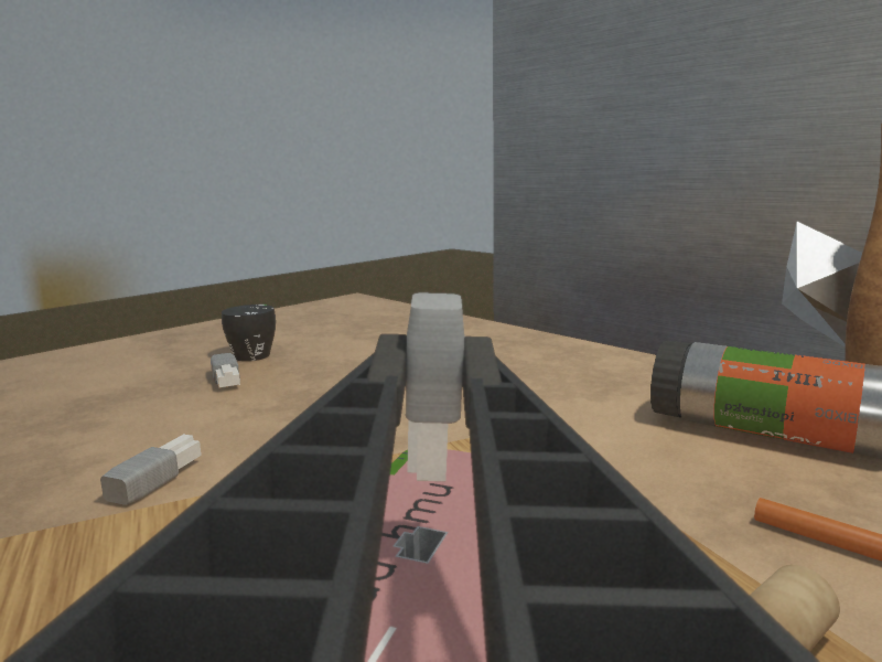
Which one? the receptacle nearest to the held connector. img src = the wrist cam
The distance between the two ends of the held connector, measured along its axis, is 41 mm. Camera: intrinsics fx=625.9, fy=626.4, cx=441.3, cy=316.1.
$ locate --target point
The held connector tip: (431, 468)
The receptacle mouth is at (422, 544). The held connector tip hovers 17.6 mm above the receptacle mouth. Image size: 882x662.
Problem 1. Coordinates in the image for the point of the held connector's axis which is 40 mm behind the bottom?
(436, 303)
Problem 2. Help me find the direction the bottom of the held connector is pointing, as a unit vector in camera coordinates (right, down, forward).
[-0.03, 0.96, 0.29]
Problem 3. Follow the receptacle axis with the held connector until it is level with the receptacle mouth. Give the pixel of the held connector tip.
(433, 535)
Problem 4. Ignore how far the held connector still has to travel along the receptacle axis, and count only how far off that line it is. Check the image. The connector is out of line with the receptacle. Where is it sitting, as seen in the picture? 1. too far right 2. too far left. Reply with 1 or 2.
1
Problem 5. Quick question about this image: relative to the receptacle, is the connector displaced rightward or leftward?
It's displaced rightward.
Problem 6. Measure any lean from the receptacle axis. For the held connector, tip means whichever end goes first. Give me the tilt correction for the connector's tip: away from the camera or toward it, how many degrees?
Toward the camera, 4°
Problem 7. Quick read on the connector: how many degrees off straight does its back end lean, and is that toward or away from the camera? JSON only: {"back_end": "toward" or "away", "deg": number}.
{"back_end": "toward", "deg": 4}
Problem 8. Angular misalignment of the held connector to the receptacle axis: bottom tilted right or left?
Left
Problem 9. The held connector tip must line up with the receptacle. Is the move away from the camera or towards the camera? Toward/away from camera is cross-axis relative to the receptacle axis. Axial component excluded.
Towards
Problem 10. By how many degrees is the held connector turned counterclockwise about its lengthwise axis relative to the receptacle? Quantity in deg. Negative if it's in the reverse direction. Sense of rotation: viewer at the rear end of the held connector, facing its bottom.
21
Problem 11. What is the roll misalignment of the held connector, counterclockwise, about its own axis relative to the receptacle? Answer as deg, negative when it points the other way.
21
